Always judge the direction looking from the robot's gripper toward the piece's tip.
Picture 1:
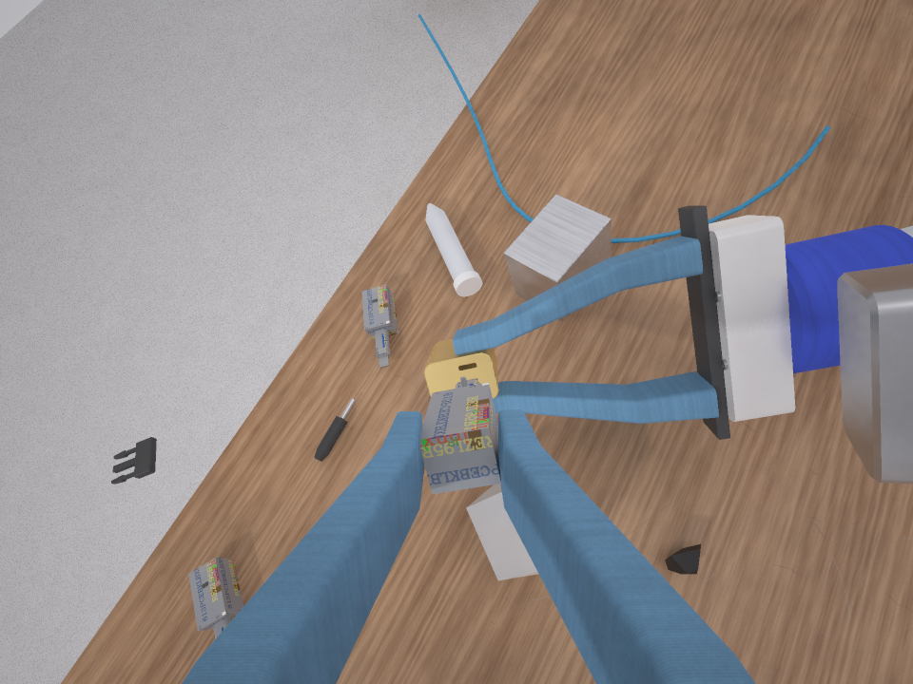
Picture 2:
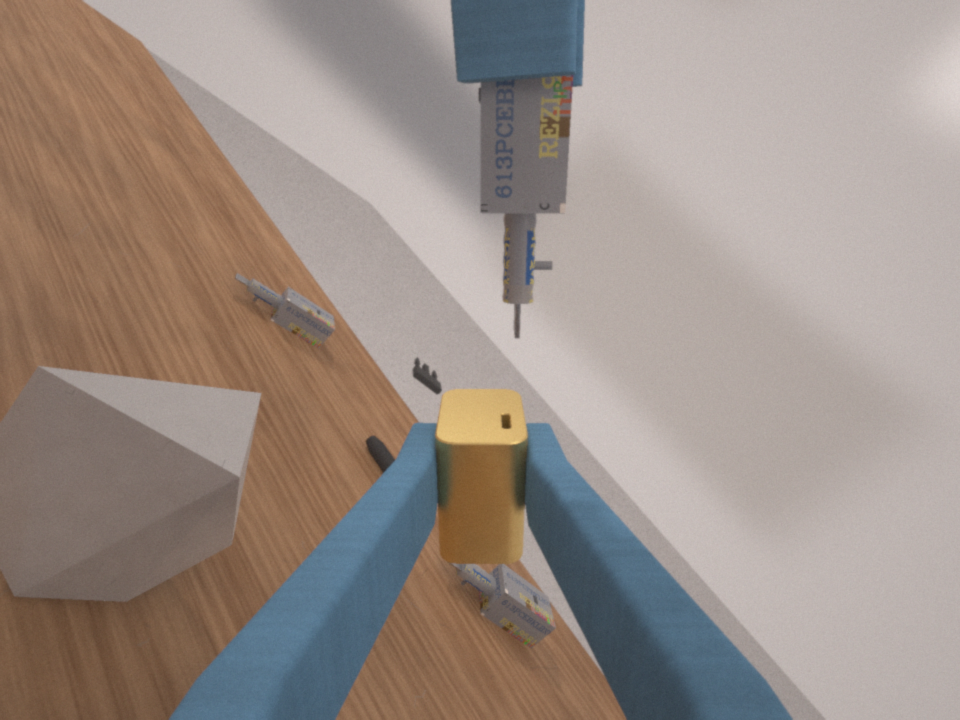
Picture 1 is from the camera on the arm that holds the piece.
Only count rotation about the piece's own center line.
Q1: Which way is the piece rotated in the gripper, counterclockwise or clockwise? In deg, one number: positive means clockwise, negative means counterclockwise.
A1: -12
